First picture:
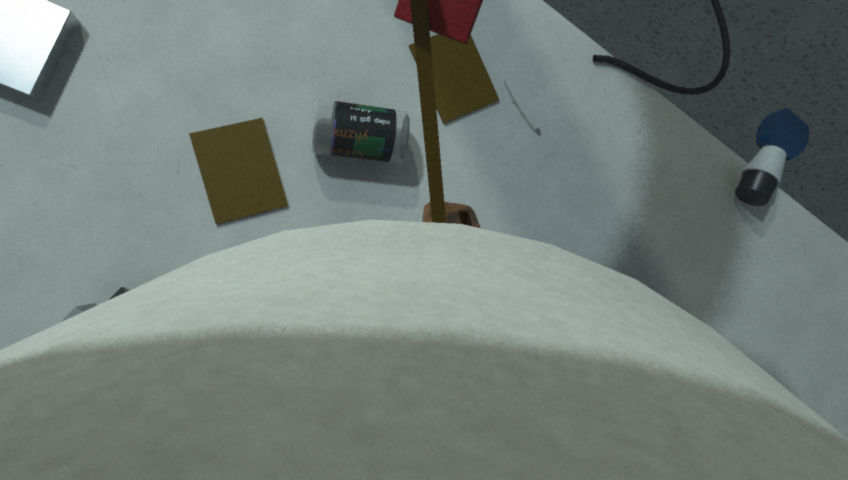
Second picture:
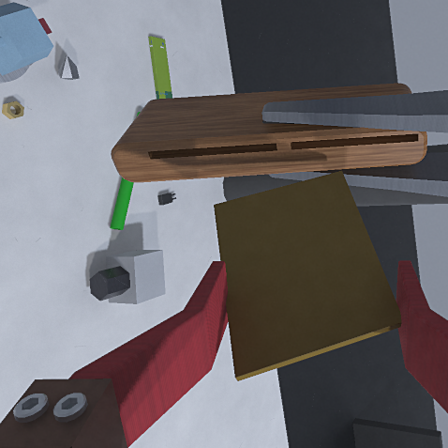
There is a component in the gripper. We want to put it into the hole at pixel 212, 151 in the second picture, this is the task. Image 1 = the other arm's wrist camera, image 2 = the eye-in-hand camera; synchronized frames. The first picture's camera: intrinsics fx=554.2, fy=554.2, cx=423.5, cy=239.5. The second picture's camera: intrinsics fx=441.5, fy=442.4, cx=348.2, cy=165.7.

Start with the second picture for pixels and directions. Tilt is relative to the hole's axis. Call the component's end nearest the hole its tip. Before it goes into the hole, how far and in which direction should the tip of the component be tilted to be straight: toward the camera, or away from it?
6° away from the camera

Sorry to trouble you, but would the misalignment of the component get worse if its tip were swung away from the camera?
No

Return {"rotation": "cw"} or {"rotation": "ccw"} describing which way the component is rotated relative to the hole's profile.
{"rotation": "ccw"}

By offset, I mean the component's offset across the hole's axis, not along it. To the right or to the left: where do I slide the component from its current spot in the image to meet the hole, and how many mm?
To the left, 31.6 mm

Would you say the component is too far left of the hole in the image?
No

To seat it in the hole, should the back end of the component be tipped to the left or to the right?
left

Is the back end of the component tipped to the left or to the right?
right

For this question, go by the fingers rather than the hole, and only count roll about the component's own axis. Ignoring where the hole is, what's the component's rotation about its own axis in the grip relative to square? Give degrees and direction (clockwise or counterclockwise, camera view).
4° counterclockwise

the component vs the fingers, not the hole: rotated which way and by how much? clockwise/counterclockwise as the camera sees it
counterclockwise, 4°
